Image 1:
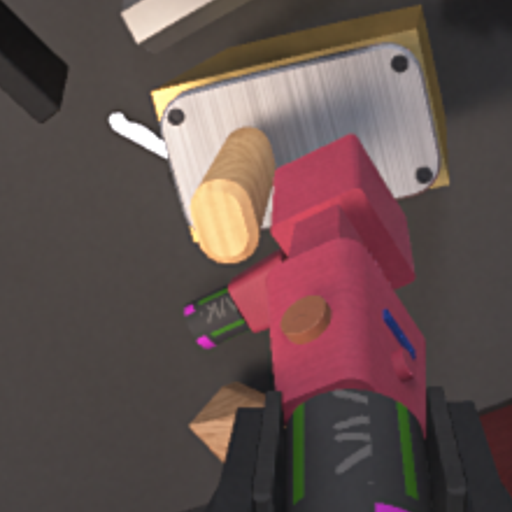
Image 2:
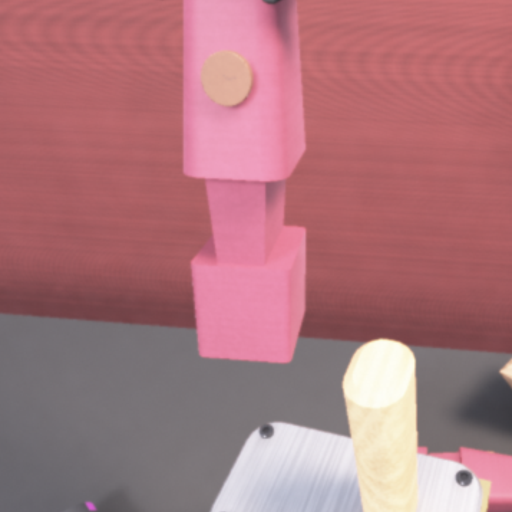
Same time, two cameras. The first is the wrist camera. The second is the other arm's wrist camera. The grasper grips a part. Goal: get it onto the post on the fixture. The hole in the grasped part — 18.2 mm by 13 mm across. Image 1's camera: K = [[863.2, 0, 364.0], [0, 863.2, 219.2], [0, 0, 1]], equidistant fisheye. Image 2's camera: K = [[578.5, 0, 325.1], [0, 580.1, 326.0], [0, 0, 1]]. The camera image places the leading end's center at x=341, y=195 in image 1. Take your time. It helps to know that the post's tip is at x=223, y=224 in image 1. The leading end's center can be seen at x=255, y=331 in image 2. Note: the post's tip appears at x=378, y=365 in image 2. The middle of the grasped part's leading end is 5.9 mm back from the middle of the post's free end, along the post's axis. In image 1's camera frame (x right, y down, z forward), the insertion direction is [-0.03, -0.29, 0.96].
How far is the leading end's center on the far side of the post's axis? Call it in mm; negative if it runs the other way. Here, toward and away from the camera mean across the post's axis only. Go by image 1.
-12.4
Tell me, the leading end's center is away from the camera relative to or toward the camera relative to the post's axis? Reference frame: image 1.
Toward
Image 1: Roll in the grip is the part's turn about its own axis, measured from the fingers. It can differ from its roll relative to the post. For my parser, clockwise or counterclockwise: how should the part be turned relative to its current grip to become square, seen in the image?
clockwise
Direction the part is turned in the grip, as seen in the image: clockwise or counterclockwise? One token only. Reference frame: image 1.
counterclockwise
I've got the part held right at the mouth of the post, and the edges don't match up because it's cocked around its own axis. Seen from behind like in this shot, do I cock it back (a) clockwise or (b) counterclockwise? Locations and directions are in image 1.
a
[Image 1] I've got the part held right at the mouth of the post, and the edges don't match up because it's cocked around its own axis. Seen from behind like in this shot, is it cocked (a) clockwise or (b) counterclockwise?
b
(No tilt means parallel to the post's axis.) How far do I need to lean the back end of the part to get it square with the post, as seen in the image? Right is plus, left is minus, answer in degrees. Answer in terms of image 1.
-5°
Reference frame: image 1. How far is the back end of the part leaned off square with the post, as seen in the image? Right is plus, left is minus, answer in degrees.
5°
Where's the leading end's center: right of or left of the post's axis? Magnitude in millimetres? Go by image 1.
Right, 21.1 mm
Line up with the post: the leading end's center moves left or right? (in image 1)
Left
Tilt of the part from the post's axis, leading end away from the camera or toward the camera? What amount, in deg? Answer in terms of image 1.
Toward, 17 degrees
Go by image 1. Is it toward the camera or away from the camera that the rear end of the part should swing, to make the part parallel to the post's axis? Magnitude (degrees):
Toward, 17 degrees
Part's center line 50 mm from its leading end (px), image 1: x=352, y=390
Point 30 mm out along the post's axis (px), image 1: x=201, y=279
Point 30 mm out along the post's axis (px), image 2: x=366, y=239
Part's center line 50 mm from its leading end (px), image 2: x=246, y=53
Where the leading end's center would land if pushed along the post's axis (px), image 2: x=261, y=351
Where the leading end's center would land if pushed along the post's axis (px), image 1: x=341, y=187
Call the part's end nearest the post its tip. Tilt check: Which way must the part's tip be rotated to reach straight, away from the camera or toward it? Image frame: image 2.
The tip must be rotated 14° away from the camera.
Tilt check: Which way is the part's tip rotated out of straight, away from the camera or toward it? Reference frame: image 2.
The tip is rotated 14° toward the camera.
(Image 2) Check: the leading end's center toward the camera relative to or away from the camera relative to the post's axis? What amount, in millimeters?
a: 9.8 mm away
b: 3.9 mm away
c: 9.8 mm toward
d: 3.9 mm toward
a
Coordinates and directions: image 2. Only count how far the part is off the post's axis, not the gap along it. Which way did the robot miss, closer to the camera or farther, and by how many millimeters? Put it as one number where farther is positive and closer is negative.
+9.8 mm
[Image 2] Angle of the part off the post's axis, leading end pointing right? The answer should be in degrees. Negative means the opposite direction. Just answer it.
-11
